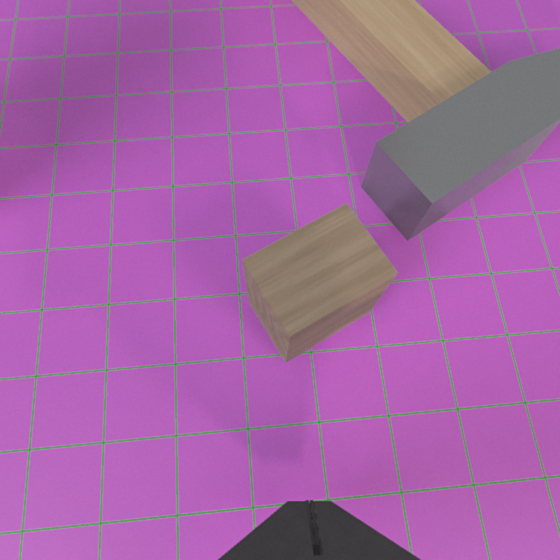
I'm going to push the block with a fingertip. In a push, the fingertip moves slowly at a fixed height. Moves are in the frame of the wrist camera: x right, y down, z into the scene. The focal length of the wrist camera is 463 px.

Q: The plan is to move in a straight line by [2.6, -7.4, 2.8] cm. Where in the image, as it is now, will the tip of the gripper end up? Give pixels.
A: [382, 251]

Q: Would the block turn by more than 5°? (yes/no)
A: yes

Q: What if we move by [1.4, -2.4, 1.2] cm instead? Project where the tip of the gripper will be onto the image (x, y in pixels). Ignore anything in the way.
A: [353, 420]

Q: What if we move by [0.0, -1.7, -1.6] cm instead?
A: [313, 487]
